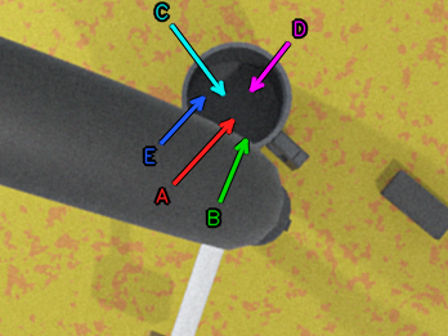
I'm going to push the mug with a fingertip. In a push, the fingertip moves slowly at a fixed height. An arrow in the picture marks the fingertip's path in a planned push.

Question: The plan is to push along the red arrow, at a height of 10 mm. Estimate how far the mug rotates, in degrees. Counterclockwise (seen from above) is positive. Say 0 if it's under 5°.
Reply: 0
